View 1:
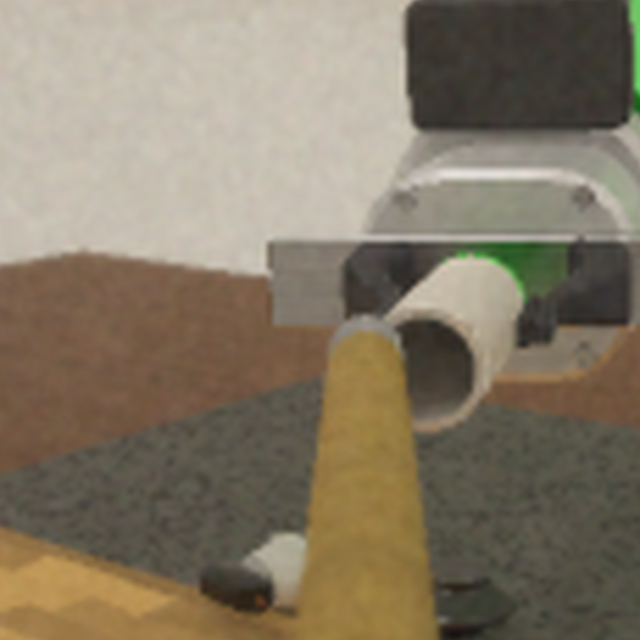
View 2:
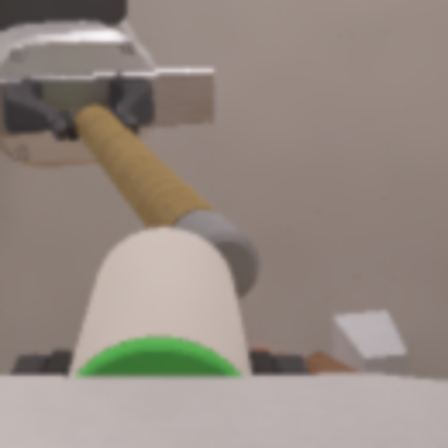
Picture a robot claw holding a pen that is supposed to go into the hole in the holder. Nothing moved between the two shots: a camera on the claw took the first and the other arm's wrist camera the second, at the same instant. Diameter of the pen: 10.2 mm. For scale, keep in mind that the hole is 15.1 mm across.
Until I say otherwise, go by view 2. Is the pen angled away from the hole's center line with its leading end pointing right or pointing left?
Right
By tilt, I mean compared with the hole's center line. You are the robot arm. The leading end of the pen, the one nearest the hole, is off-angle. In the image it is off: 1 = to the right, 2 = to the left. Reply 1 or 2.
1
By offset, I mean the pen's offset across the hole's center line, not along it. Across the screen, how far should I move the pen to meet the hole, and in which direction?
8.4 mm to the left
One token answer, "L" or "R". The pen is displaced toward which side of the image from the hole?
R
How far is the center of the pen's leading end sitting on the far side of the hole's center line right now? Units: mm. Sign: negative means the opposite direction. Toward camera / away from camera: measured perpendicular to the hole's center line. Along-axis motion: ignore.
-2.4
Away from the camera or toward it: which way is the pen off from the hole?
toward
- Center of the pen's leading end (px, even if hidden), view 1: x=365, y=349
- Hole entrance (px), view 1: x=424, y=369
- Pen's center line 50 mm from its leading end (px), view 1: x=365, y=429
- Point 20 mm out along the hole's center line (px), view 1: x=396, y=404
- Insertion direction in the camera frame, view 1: [0.21, -0.16, 0.97]
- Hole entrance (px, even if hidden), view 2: x=164, y=294
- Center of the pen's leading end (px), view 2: x=225, y=270
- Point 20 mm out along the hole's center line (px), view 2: x=166, y=257
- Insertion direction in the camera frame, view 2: [-0.01, 0.10, -0.99]
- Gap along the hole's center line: 1.1 mm
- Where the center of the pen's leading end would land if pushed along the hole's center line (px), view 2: x=226, y=272
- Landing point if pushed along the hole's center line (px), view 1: x=367, y=348
